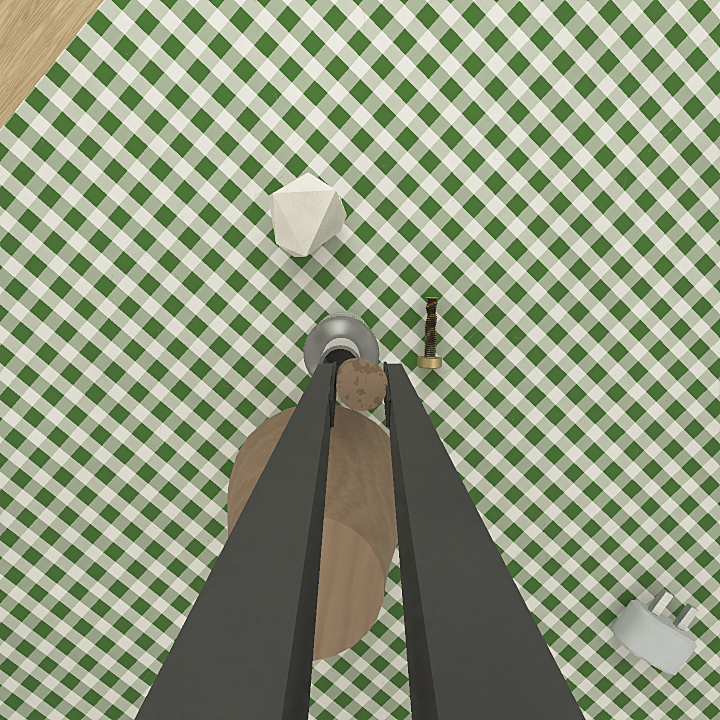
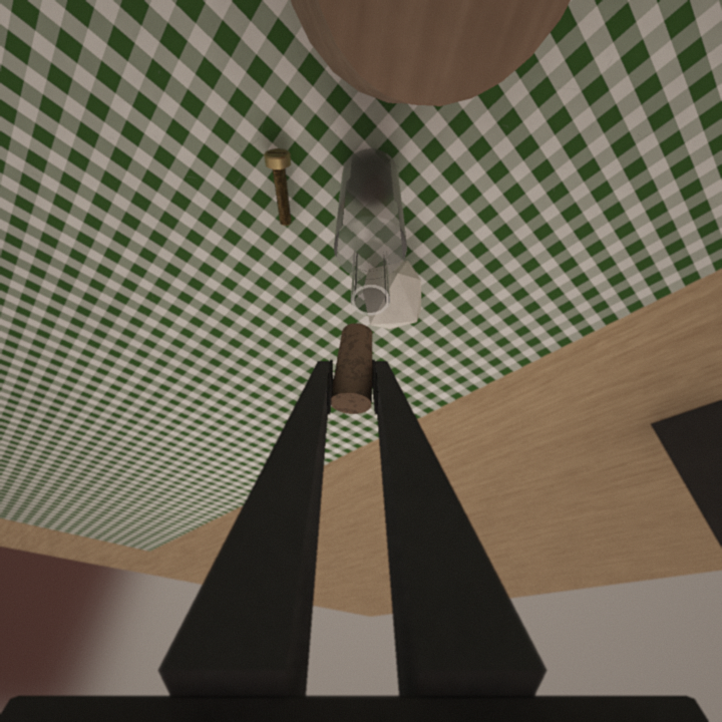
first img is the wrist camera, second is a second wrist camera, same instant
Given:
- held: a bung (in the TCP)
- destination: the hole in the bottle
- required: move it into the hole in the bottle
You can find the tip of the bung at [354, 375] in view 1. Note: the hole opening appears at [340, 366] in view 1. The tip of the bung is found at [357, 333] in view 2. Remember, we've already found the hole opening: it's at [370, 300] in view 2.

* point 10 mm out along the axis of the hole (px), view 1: [339, 370]
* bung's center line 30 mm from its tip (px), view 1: [361, 385]
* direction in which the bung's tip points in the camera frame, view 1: [-0.08, -0.05, 1.00]
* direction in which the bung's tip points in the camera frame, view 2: [0.08, -0.80, 0.60]
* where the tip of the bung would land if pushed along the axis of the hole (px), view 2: [358, 300]
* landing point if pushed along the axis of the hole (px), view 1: [353, 366]
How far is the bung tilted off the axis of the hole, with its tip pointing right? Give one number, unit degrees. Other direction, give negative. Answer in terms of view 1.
-2.8
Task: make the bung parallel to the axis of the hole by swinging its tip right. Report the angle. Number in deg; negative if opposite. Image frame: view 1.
2.8
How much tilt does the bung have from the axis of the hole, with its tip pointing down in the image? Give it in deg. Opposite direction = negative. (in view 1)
4.9
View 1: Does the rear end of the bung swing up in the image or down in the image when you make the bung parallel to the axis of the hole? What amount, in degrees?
down, 4.9°
